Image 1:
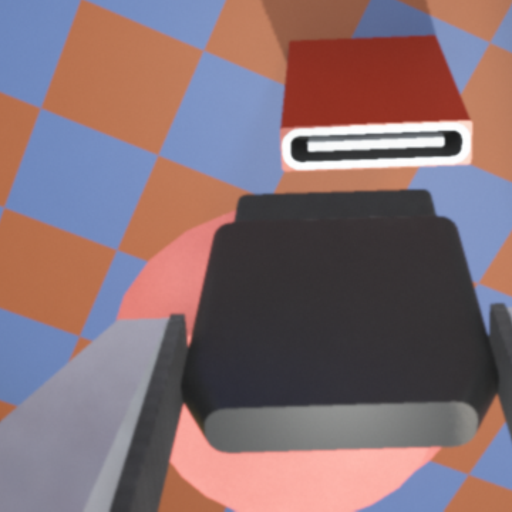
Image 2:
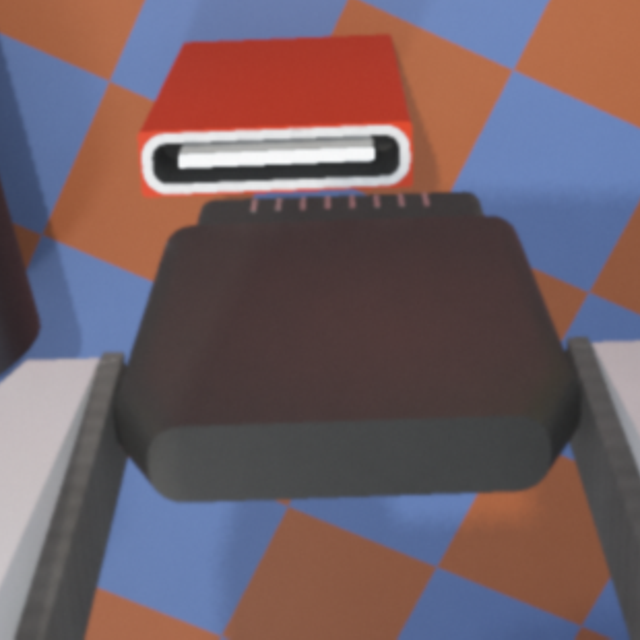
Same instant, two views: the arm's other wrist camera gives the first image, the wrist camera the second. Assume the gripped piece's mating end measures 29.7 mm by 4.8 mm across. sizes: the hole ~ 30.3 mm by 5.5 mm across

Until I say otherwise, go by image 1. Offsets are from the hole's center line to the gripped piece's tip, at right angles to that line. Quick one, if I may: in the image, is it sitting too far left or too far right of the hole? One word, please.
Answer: left
